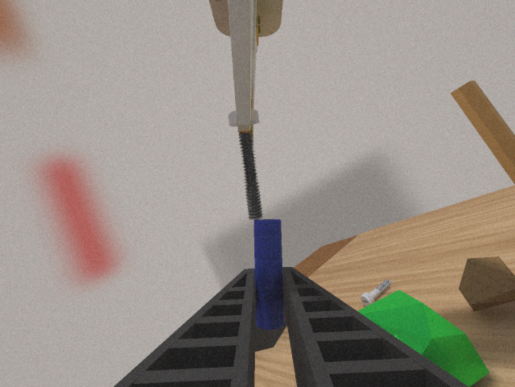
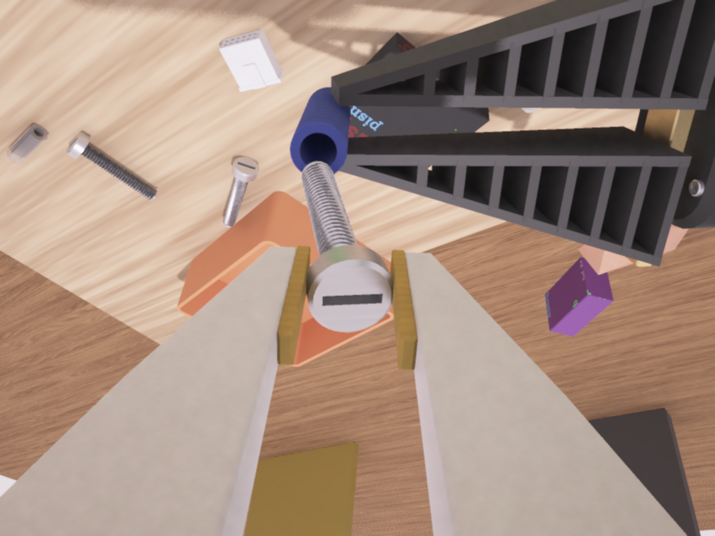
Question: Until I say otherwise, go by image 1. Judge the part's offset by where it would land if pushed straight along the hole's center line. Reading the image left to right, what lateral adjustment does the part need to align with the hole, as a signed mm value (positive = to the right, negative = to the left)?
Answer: +5.8 mm
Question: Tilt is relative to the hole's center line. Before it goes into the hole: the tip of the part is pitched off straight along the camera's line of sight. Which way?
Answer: Away from the lens
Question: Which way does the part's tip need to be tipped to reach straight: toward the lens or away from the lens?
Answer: Toward the lens, by 10°.
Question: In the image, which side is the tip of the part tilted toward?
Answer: Right
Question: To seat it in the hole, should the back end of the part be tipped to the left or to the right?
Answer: right
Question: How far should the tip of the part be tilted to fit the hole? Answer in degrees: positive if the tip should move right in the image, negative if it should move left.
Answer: -6°
